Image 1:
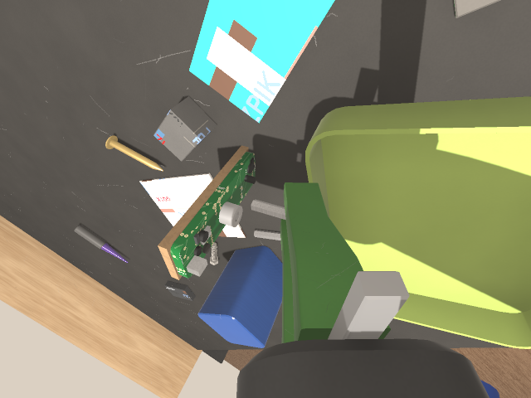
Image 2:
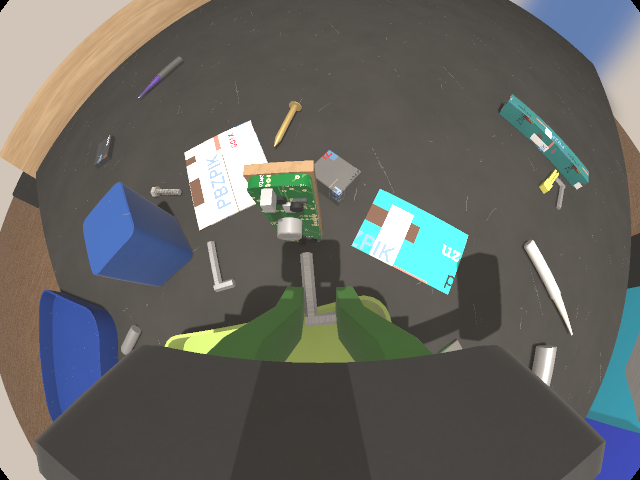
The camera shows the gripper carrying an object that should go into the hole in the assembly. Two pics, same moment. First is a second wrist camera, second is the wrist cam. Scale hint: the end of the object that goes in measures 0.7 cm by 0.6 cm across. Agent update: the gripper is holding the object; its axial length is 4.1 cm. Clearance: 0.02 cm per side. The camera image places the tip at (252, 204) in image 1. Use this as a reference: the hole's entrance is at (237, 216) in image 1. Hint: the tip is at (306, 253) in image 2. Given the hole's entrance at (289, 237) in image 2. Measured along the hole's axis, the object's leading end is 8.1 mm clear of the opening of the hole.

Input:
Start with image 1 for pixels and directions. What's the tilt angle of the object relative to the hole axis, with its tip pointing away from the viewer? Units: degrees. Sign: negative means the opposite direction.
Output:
6
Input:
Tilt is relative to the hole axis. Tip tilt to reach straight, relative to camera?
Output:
6° toward the camera.
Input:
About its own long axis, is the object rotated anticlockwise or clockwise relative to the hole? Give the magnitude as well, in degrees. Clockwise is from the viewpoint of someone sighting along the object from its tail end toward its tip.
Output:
Hard to tell from this view: somewhere between 10 degrees clockwise and 19 degrees anticlockwise. I'd look again from closer, or from another side.
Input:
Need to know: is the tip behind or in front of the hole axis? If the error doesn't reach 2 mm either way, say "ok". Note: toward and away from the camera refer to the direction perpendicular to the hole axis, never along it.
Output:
In front
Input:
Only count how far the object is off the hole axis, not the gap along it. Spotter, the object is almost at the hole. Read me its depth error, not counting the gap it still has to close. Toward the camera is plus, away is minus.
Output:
+3 mm
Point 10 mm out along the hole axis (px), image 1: (252, 221)
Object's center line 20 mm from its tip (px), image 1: (283, 213)
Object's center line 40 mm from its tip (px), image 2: (312, 323)
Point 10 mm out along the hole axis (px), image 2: (289, 254)
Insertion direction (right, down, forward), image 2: [0.00, -0.97, 0.25]
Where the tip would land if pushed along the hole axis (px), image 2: (306, 239)
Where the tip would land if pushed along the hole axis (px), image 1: (241, 200)
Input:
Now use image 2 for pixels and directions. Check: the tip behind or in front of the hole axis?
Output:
Behind
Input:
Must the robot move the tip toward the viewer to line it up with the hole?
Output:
Yes
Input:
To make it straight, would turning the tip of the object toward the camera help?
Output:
Yes
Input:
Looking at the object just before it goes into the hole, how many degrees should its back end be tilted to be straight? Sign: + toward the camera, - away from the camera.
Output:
-4°
